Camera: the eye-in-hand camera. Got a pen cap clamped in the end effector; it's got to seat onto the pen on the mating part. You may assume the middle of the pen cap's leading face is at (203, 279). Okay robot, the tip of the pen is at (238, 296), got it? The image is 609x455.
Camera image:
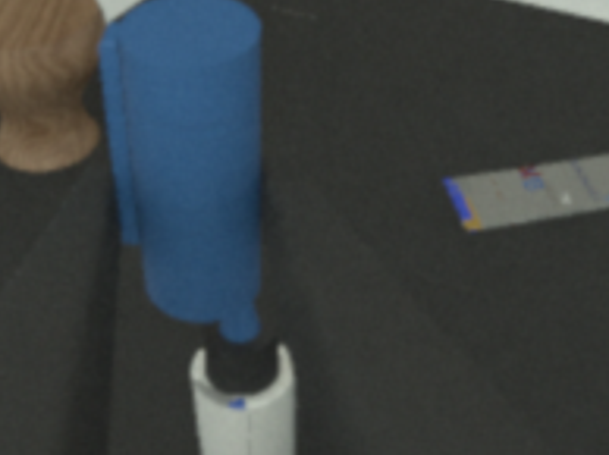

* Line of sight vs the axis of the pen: 43°
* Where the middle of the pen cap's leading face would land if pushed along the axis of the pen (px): (204, 295)

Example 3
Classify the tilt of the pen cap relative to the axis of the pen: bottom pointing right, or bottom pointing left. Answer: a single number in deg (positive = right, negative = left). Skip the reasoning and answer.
-1

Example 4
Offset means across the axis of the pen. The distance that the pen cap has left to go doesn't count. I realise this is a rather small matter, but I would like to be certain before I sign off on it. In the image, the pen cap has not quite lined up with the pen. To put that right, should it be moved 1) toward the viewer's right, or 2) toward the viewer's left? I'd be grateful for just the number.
1

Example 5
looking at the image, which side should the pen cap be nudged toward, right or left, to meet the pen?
right
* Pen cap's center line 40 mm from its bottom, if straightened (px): (184, 66)
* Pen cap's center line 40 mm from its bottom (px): (191, 72)
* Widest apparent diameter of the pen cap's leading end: 115 px
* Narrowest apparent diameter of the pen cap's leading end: 83 px

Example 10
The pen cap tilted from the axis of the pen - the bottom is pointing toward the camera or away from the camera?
Away

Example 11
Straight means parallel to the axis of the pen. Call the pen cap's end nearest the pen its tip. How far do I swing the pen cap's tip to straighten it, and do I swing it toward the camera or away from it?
2°, toward the camera
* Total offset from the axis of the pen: 5 mm
